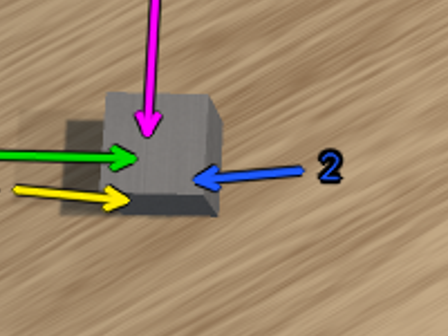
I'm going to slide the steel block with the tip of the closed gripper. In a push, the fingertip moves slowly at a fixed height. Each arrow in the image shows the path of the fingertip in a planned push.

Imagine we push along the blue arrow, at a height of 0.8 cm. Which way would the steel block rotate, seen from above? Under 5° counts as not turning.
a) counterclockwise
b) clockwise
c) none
b
